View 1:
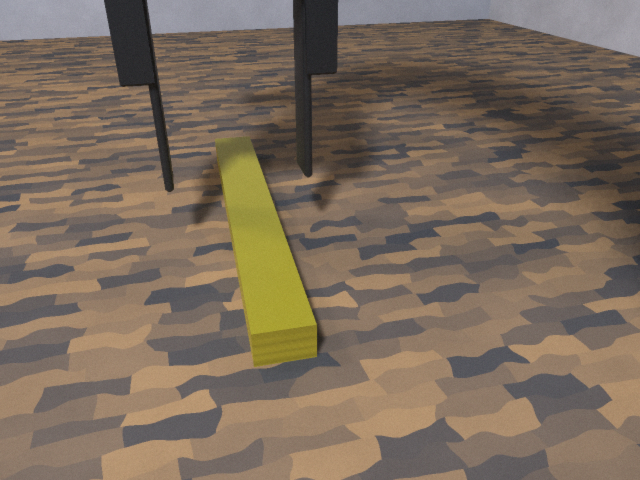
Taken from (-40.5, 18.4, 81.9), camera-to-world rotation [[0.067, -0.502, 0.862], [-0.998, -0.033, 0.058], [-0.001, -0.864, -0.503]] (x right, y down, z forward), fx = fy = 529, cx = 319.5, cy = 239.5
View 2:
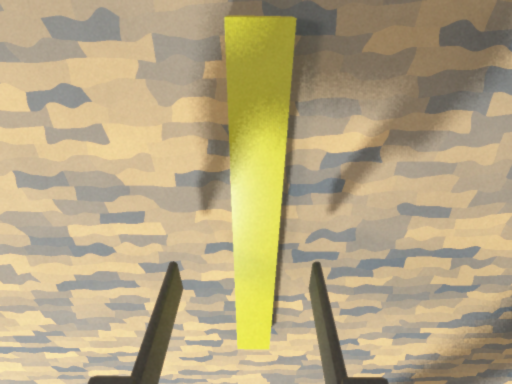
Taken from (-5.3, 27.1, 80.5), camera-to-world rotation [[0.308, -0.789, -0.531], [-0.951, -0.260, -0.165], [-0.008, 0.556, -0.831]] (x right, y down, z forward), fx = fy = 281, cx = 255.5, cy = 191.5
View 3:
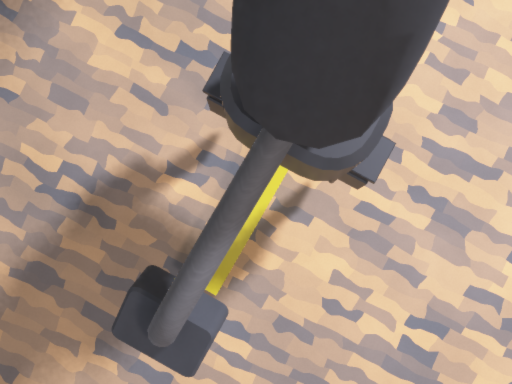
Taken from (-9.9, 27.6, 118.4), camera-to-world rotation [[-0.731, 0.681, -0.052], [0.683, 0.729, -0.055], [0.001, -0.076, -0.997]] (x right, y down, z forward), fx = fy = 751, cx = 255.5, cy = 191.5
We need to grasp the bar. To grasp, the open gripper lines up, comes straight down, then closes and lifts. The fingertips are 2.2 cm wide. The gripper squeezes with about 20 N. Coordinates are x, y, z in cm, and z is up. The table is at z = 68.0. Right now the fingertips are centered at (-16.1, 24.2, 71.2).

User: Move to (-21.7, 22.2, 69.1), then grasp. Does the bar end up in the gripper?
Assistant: Yes

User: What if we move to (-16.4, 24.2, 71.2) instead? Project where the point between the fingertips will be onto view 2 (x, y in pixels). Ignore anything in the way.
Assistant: (244, 278)
